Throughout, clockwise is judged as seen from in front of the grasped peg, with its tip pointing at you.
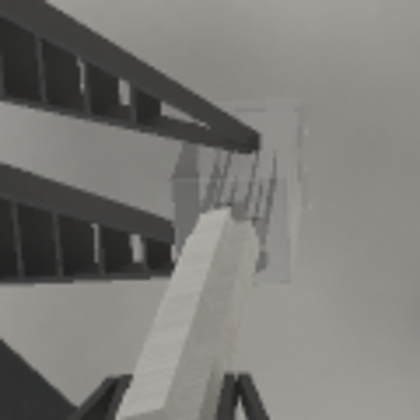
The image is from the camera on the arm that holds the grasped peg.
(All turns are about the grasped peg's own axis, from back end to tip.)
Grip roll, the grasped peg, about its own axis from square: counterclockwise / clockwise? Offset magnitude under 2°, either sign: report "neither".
clockwise
